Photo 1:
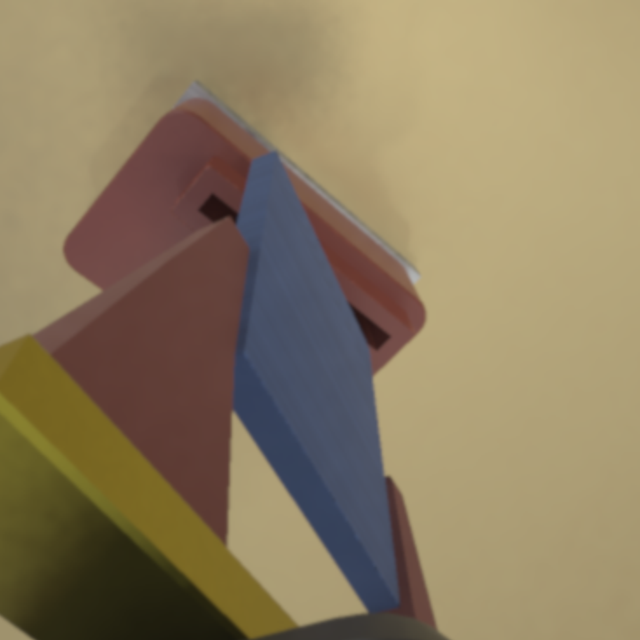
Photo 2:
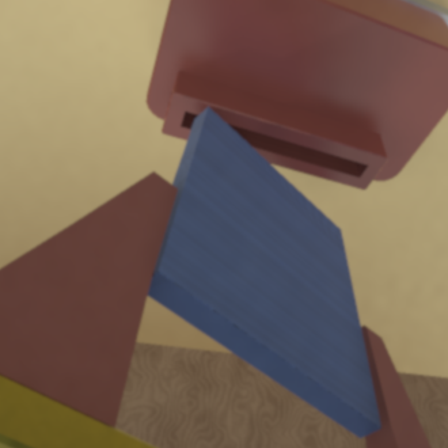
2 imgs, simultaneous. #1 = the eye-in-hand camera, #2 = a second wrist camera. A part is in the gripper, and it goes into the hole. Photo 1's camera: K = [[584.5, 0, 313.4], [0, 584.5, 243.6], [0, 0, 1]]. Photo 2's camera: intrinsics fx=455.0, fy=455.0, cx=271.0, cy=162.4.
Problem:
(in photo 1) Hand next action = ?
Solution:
Swing the part's back end 3 deg right and 10 deg to the near side, pivoting on its leading end. Twist it 26 deg counterclockwise, as seen from its back end. Move the part 5.1 mm left and 6.4 mm to the far side. Then slide it straight in.
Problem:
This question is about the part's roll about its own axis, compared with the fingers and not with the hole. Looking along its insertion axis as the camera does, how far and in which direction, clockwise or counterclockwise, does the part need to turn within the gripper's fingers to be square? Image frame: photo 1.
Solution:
It needs to turn 3° counterclockwise in the fingers.
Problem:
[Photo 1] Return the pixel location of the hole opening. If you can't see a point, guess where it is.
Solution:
(299, 276)
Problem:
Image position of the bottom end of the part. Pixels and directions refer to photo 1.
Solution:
(316, 263)
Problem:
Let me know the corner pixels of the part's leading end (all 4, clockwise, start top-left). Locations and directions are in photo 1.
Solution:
(252, 159), (276, 149), (369, 348), (349, 355)
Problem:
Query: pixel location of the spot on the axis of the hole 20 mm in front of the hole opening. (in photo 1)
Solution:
(300, 307)
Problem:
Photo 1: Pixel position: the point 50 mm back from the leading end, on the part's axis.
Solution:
(317, 401)
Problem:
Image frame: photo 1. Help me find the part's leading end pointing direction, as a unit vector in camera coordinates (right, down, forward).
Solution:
[0.00, -0.51, 0.86]
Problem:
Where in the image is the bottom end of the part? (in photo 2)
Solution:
(273, 177)
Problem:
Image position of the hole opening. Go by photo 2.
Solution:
(278, 146)
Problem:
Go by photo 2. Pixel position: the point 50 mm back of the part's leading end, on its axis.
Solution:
(273, 285)
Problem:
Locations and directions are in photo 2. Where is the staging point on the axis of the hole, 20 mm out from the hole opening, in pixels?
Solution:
(280, 187)
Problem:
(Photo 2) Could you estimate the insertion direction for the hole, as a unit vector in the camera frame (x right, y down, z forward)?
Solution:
[-0.02, -0.66, 0.75]
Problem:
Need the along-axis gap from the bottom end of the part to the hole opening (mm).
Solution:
7.1 mm
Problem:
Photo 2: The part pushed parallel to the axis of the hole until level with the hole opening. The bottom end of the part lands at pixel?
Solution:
(272, 164)
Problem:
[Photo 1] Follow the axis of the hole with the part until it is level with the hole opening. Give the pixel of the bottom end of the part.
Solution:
(315, 253)
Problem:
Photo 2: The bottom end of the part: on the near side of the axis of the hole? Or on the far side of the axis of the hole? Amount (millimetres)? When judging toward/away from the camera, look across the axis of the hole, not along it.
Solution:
far side, 7.9 mm
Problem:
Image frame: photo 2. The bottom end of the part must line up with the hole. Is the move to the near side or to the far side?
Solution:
near side
